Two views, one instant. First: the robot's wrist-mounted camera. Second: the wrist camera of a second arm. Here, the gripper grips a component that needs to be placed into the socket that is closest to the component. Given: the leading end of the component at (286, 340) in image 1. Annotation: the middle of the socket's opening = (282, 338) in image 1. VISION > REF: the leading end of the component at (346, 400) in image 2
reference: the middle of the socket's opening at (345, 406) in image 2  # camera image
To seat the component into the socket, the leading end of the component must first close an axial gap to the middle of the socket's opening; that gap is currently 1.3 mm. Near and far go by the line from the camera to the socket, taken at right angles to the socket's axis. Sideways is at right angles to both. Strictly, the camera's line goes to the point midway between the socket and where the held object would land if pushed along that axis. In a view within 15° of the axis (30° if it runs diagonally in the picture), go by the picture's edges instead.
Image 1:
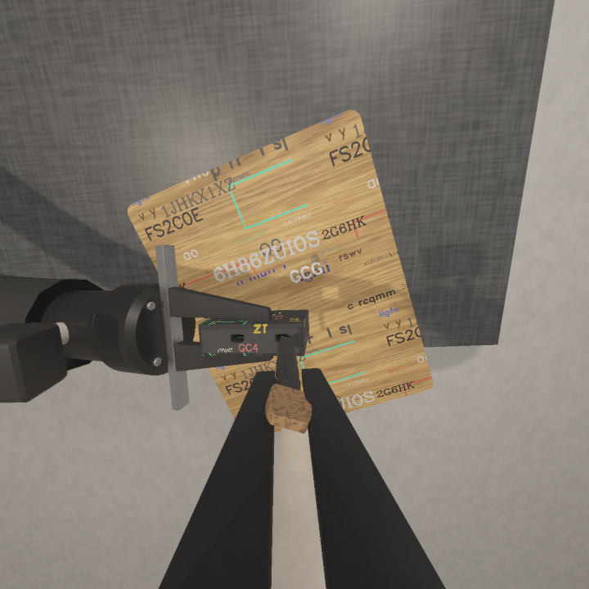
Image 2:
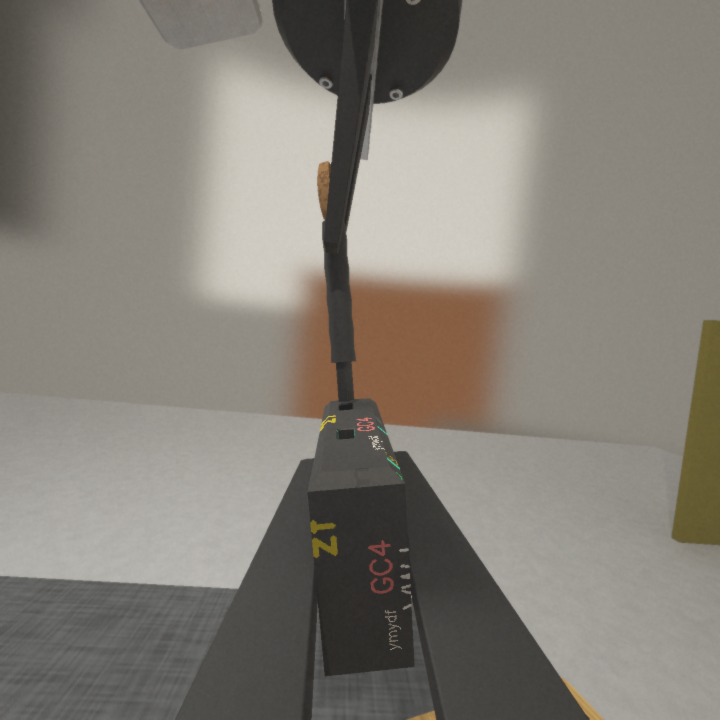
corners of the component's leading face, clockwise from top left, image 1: (281, 335), (292, 338), (290, 344), (279, 341)
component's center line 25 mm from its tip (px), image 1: (286, 357)
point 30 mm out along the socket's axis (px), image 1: (269, 360)
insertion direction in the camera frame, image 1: [0.13, -0.14, 0.98]
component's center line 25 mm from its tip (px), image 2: (340, 319)
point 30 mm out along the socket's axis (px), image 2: (338, 305)
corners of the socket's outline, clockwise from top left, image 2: (339, 404), (352, 403), (352, 409), (338, 410)
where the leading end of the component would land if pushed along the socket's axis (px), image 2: (346, 404)
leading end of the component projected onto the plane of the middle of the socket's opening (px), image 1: (286, 339)

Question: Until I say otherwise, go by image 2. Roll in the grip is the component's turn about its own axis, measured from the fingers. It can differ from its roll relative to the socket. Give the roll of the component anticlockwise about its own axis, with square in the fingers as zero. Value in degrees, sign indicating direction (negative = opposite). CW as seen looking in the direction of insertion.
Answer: -20.3

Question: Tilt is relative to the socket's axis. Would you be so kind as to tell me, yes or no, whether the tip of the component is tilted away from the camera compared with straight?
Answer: No

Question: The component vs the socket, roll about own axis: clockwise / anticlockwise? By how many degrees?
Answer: clockwise, 20.3°

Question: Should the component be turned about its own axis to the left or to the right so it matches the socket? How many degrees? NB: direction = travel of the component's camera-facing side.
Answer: right, 20.3°

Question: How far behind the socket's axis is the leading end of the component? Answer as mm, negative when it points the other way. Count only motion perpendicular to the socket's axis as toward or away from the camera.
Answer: +2.1

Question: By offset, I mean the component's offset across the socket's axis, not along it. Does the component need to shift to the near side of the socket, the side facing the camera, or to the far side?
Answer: near
